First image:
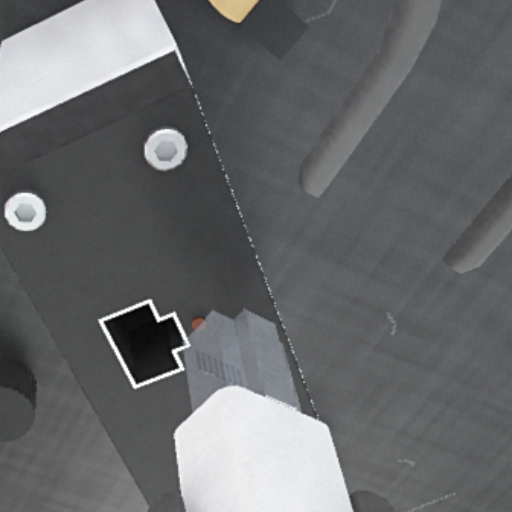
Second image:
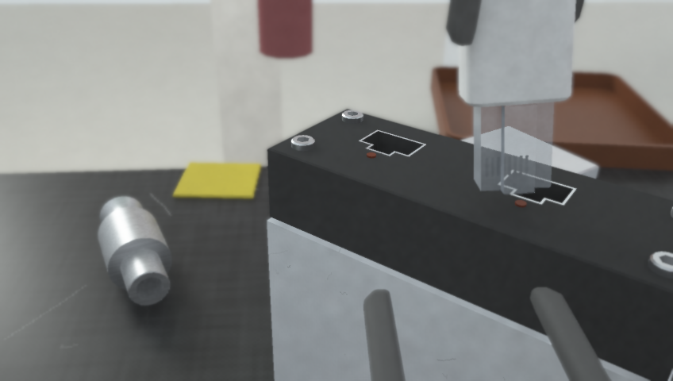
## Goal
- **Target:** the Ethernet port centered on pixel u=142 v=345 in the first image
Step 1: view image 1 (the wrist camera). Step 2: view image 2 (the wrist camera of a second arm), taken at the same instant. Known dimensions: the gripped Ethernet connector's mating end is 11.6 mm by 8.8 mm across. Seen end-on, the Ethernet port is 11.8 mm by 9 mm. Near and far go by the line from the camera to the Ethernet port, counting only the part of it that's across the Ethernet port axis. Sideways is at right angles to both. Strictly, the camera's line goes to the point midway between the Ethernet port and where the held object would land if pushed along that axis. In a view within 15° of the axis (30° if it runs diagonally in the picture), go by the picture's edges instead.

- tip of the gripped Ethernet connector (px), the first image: [232, 341]
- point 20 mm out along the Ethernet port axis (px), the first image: [155, 435]
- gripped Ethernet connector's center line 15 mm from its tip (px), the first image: [250, 429]
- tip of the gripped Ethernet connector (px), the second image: [511, 184]
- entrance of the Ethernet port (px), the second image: [536, 186]
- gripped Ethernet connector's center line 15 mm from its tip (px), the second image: [512, 98]
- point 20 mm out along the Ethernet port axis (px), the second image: [557, 86]
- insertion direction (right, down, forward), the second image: [-0.02, 0.87, 0.49]
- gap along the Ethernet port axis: 5.3 mm
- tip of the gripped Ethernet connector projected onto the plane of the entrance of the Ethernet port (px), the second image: [506, 210]
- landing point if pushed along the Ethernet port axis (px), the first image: [225, 321]
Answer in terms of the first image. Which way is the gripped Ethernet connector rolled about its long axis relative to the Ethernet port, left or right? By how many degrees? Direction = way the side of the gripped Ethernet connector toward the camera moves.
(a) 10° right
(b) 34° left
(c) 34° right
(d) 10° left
b
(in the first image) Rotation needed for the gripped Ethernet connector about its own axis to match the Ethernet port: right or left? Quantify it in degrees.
right, 34°
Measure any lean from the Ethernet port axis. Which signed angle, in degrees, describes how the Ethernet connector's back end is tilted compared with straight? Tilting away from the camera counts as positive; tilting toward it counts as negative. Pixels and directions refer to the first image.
+11°
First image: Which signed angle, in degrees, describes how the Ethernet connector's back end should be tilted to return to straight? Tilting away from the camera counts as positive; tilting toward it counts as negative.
-11°
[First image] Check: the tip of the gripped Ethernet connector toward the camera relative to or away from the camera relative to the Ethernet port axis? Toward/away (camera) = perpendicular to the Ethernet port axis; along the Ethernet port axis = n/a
toward
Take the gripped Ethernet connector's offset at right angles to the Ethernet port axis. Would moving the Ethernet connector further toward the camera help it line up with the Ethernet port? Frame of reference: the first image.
No
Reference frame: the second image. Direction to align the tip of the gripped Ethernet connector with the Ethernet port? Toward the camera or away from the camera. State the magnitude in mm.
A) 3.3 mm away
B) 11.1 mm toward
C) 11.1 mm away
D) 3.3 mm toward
C
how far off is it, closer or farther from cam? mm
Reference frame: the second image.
closer, 11.1 mm
